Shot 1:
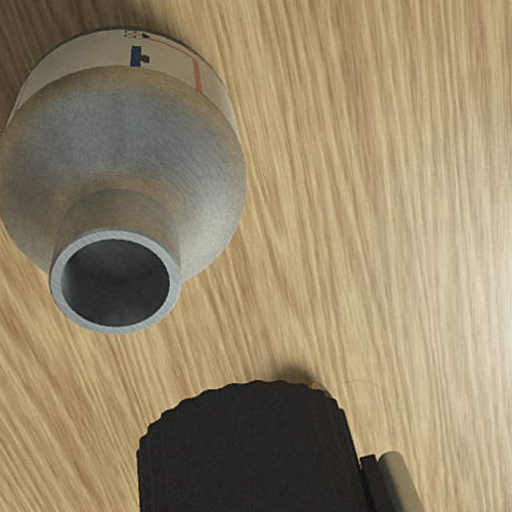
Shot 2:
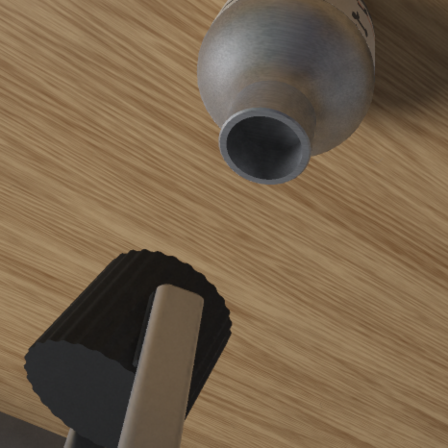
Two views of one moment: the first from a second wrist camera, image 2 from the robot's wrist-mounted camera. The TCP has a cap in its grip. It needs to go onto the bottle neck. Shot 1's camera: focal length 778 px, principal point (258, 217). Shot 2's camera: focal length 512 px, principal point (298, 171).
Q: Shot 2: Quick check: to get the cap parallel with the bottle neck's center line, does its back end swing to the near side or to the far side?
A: Far side
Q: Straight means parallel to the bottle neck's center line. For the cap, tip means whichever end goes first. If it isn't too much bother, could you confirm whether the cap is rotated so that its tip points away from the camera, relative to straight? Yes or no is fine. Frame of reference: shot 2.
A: Yes
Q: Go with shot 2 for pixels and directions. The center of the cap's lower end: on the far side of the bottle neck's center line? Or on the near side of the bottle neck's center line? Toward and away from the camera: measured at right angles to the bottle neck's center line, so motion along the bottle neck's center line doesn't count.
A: Far side
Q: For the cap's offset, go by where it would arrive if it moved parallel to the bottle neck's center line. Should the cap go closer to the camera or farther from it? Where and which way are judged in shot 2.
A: Closer
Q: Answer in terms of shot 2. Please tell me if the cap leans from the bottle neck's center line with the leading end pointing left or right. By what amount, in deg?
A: Right, 12°
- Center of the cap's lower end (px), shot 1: (243, 444)
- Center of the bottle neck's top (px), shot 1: (115, 284)
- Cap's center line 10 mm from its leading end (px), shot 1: (253, 503)
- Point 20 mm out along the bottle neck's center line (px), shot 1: (110, 347)
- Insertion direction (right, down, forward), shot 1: [-0.11, -0.51, 0.85]
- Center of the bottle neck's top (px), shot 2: (264, 149)
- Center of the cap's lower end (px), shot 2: (167, 305)
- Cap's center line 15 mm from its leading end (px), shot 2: (131, 354)
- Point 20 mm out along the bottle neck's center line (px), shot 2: (250, 193)
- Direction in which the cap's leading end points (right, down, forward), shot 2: [0.31, -0.49, 0.82]
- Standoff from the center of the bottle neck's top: 45.7 mm
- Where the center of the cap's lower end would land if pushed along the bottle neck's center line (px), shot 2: (215, 185)
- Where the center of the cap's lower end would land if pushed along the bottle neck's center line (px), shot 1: (222, 278)
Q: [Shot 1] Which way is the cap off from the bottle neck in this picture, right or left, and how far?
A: Right, 22.1 mm
